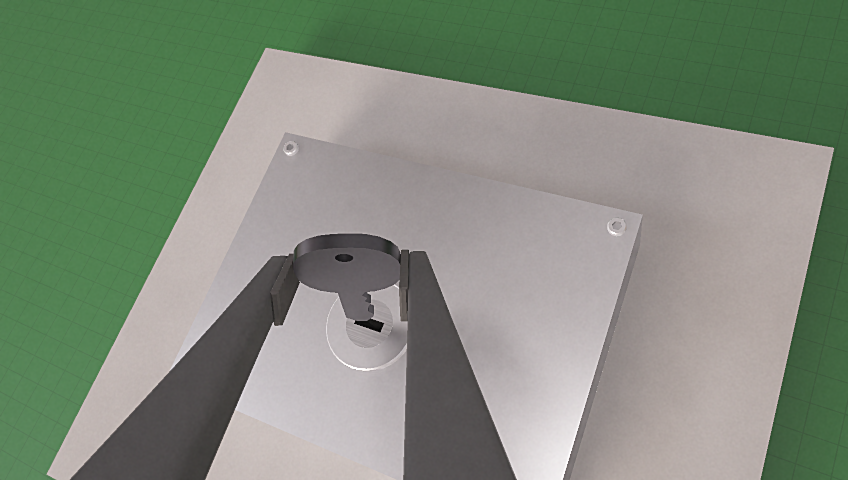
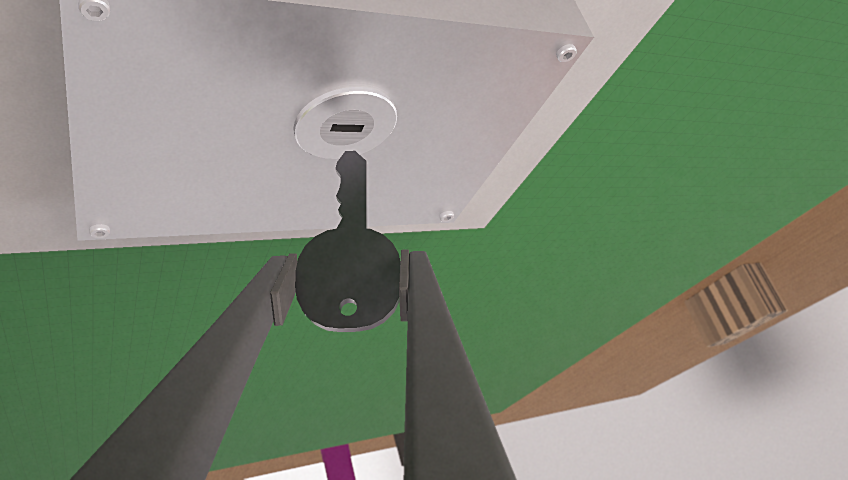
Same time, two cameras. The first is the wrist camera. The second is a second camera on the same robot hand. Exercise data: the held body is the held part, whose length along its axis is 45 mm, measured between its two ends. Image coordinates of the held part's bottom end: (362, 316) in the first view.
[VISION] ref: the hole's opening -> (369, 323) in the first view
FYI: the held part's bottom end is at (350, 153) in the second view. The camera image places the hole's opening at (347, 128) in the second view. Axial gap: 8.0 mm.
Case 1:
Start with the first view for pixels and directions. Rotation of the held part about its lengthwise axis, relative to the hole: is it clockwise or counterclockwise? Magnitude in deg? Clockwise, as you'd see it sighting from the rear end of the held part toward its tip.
counterclockwise, 24°
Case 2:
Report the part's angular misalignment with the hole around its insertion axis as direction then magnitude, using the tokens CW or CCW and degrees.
CCW 24
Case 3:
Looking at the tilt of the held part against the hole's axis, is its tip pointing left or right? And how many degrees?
left, 14°
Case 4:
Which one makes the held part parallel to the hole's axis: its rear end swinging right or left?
left
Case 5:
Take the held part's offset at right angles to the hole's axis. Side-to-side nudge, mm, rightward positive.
-0.9 mm
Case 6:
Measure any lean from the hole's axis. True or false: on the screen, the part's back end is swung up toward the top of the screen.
True
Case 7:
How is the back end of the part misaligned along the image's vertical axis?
Tilted up
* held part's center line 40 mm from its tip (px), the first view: (344, 251)
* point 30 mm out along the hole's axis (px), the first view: (328, 291)
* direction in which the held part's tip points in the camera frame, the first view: [0.02, 0.46, 0.89]
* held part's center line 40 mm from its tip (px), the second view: (348, 308)
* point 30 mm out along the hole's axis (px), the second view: (375, 227)
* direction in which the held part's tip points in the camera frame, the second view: [-0.03, -0.93, 0.37]
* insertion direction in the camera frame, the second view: [-0.28, -0.86, 0.43]
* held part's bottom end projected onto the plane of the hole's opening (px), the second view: (343, 128)
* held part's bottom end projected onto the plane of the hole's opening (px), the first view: (372, 324)
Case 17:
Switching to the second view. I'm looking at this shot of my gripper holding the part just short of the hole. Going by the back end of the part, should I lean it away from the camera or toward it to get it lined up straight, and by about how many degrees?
Toward the camera, 4°
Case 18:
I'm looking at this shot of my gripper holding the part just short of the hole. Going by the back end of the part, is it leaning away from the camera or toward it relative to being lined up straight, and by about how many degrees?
Away from the camera, 4°
